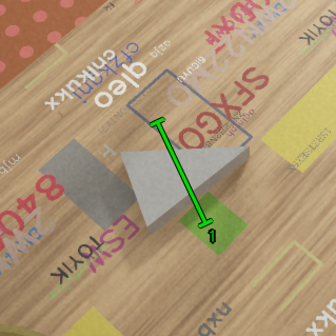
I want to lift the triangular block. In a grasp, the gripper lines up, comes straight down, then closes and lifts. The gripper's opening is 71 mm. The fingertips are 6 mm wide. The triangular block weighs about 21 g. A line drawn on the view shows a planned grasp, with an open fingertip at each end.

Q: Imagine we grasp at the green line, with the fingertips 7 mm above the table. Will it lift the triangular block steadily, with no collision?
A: Yes
